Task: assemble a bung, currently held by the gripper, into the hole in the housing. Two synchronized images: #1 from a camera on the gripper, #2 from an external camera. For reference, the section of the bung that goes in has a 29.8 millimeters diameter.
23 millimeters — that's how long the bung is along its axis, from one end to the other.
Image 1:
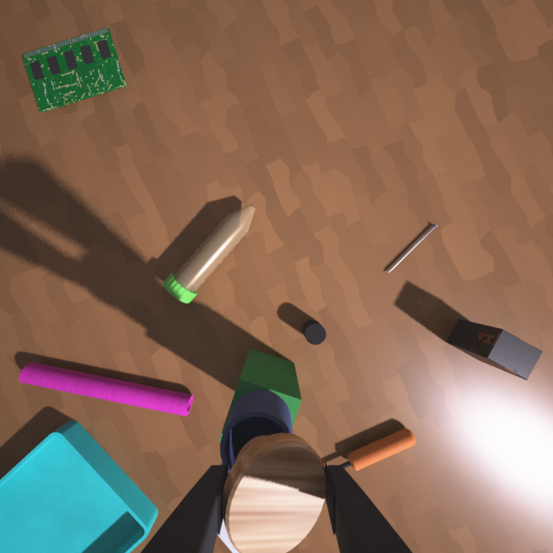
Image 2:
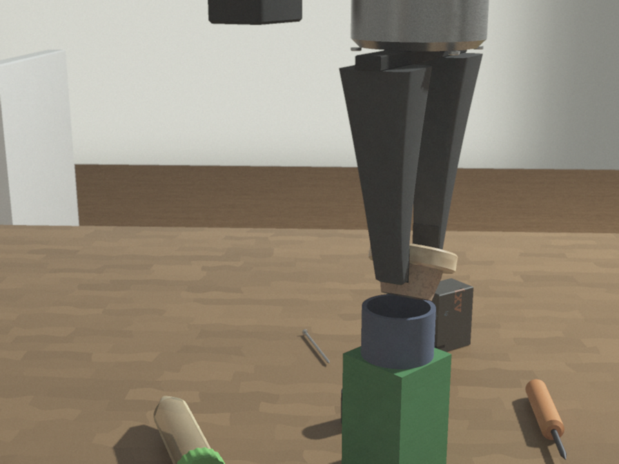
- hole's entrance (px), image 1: (256, 448)
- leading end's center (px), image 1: (260, 462)
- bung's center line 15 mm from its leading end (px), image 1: (272, 485)
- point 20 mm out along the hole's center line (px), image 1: (253, 481)
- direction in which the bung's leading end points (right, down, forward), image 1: [-0.40, 0.01, 0.92]
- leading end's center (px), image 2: (406, 296)
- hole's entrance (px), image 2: (398, 306)
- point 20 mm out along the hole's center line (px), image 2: (399, 266)
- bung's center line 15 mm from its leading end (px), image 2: (411, 265)
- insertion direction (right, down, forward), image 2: [0.00, 0.96, 0.28]
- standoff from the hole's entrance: 5 mm
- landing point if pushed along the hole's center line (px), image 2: (405, 306)
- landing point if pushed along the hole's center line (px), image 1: (260, 455)

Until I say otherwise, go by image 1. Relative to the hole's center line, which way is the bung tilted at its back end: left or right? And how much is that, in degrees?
right, 23°

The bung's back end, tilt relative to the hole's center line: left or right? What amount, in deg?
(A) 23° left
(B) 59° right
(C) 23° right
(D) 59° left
C

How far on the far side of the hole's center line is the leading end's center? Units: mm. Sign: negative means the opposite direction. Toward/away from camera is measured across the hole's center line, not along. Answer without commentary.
3

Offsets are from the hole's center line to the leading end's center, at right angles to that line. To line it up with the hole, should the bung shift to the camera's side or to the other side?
the camera's side

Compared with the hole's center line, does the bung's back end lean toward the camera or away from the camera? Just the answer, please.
toward

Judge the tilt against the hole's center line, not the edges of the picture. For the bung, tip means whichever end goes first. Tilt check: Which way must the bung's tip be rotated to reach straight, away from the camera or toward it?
The tip must be rotated 3° toward the camera.
